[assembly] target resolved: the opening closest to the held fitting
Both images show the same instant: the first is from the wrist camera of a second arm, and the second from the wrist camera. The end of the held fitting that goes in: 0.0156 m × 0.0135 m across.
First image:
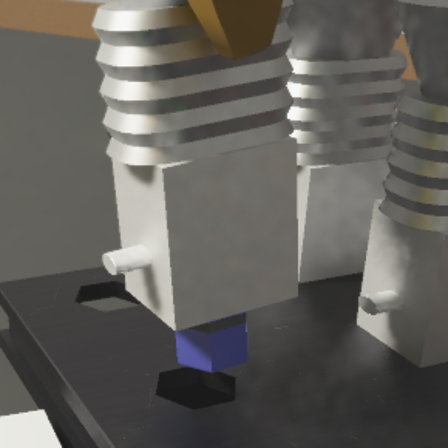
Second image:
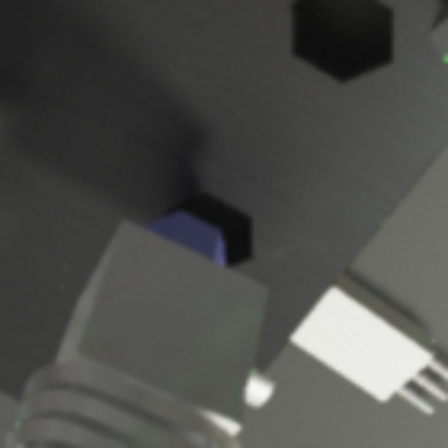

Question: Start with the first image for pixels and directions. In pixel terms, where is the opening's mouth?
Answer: (196, 386)

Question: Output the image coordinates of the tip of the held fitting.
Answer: (213, 354)

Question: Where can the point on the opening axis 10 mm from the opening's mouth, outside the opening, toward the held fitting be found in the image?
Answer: (198, 341)

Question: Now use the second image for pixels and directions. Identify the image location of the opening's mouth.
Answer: (209, 234)

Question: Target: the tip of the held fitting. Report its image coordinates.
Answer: (184, 245)

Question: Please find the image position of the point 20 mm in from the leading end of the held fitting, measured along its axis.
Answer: (161, 324)

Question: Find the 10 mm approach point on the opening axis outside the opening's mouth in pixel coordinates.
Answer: (196, 266)

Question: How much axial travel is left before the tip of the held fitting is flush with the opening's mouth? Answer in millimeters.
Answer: 6.5 mm

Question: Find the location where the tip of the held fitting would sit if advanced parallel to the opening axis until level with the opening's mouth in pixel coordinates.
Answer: (193, 224)

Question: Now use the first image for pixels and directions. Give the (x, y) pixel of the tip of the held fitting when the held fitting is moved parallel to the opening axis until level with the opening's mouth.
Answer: (211, 383)

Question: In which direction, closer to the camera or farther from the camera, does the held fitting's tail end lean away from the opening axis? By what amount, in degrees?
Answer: 0 degrees

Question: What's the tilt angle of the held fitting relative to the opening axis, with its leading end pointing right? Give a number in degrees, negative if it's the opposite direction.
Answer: 6

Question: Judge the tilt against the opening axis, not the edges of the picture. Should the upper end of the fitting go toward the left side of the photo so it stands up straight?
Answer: No

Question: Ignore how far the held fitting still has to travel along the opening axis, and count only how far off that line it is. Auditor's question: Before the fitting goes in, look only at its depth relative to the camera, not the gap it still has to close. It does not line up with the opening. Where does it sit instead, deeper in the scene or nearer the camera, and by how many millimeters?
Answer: Deeper in the scene, 1.5 mm

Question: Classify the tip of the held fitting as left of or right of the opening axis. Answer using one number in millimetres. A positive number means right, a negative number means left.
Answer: 3.0
